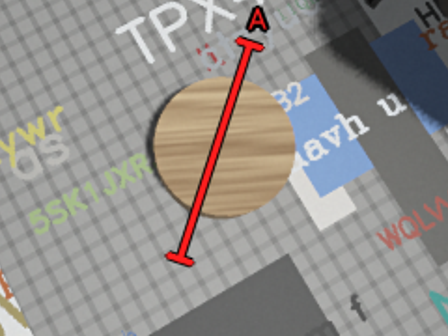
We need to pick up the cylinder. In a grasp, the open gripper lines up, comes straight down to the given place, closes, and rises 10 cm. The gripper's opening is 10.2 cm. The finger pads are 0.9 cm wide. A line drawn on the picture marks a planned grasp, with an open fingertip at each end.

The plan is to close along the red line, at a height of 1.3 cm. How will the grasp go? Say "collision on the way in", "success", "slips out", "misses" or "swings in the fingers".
success
